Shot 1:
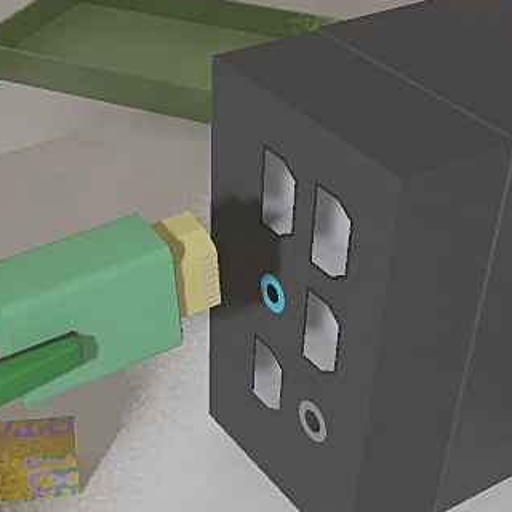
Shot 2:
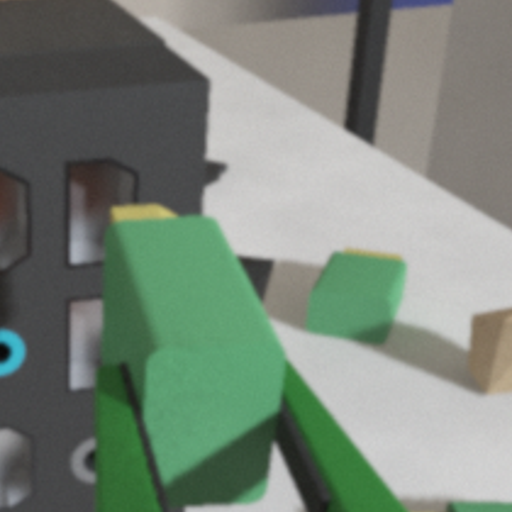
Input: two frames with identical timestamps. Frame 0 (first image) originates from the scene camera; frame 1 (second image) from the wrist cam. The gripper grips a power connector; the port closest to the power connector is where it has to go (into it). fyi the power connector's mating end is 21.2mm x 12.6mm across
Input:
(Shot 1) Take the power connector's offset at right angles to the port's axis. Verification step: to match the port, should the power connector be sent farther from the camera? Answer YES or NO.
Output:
YES

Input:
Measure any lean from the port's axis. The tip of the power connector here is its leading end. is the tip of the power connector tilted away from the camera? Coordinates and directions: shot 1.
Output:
no

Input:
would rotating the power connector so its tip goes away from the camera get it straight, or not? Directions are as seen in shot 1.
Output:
yes

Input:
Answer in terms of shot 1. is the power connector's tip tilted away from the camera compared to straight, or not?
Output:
no

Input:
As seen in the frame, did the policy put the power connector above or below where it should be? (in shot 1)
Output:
Above
